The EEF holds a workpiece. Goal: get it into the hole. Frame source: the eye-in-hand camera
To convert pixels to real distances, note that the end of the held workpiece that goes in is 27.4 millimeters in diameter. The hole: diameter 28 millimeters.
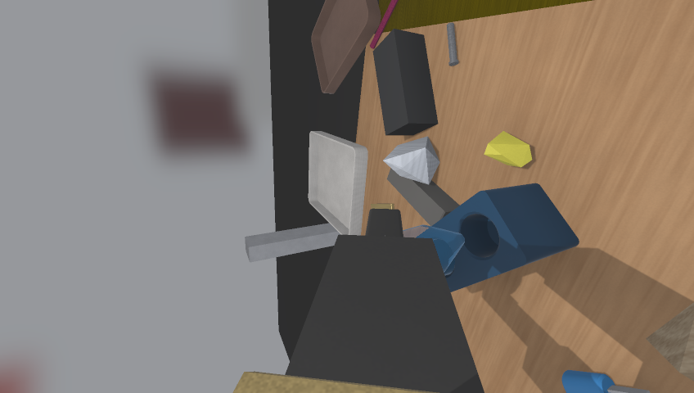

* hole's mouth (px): (476, 235)
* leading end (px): (459, 239)
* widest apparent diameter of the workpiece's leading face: 12 px
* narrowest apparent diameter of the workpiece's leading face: 9 px
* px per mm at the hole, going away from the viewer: 1.3
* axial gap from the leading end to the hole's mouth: 23.8 mm
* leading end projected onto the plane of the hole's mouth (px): (487, 232)
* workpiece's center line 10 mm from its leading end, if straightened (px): (447, 242)
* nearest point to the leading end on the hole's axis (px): (449, 242)

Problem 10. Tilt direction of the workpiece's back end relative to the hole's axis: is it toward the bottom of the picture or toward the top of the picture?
down

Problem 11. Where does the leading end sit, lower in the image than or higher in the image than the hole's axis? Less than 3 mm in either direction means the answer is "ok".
ok

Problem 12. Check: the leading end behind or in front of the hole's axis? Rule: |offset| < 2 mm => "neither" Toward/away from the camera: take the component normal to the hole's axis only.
in front

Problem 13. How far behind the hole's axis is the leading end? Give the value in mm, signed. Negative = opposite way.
-8.1
